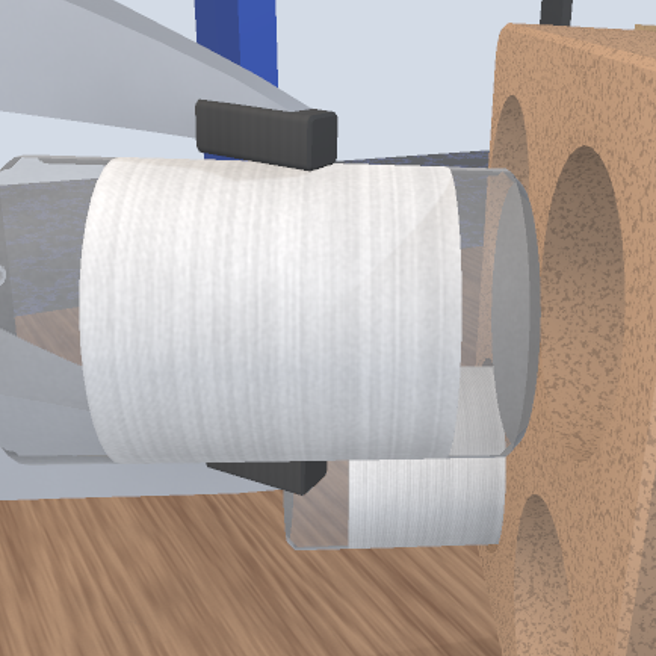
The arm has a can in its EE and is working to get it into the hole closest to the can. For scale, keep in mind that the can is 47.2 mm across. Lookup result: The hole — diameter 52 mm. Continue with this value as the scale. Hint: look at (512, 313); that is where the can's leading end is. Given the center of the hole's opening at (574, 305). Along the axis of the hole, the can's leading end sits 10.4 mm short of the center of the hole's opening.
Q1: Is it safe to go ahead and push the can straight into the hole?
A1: Yes. It's lined up and straight, so guide it straight in.
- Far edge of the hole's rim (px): (540, 305)
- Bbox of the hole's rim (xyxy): [540, 145, 624, 460]
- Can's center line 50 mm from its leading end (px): (201, 311)
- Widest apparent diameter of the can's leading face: 261 px
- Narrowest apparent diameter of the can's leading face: 49 px
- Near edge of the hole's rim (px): (624, 304)
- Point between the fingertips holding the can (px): (320, 316)
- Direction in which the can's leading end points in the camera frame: [0.99, 0.00, 0.13]
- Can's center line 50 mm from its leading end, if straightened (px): (201, 311)
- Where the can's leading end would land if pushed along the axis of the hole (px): (573, 314)
